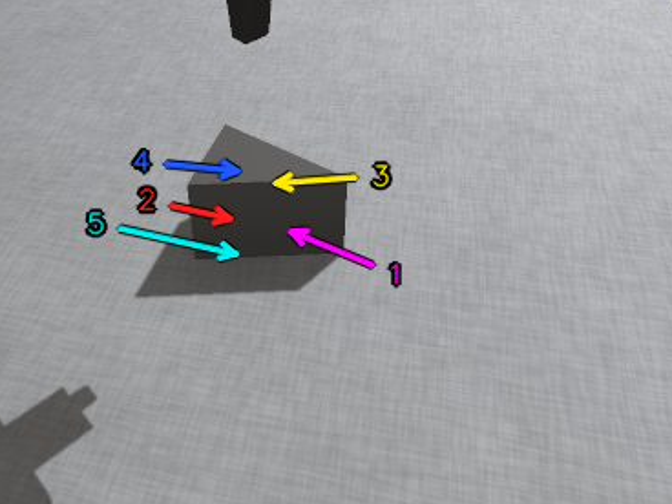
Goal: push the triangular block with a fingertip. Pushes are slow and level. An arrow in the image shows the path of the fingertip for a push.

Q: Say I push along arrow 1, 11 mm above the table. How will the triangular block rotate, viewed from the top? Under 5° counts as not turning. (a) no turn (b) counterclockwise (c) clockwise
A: b
